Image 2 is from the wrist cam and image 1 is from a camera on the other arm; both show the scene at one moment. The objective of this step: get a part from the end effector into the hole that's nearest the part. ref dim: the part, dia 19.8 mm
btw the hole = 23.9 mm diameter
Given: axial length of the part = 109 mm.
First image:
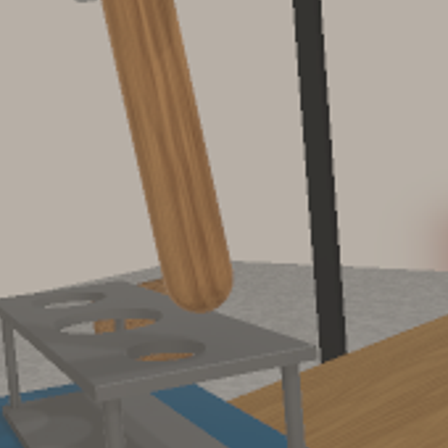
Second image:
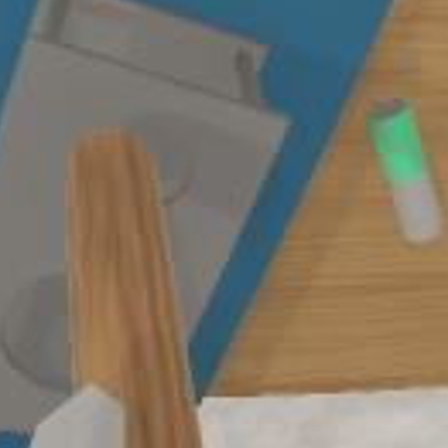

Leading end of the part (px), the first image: (205, 311)
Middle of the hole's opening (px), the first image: (165, 349)
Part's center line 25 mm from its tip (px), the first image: (186, 226)
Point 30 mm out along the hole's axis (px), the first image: (155, 247)
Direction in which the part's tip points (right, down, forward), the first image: [0.22, 0.97, 0.05]
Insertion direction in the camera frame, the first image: [0.10, 0.99, 0.08]
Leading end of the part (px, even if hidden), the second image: (107, 150)
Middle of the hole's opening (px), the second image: (143, 168)
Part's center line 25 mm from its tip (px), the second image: (114, 213)
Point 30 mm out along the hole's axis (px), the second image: (142, 231)
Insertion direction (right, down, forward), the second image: [0.00, -0.40, 0.92]
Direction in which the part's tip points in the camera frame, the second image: [-0.08, -0.48, 0.87]
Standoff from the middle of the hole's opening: 10.7 mm
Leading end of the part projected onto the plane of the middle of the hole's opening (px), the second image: (109, 130)
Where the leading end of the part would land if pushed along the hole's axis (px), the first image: (209, 348)

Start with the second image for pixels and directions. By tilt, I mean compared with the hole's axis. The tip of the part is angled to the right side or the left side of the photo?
It is angled to the left side.

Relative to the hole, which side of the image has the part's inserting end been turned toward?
Left

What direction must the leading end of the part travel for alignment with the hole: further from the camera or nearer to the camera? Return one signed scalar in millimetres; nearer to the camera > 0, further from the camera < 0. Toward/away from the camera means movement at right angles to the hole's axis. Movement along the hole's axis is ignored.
-9.6

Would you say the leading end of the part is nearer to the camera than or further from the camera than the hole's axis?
Nearer

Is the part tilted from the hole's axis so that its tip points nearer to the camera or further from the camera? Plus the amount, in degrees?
5.1° nearer

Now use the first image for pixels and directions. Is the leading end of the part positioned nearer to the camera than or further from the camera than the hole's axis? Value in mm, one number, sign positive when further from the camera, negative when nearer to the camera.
-1.9

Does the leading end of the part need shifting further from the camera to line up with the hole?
Yes
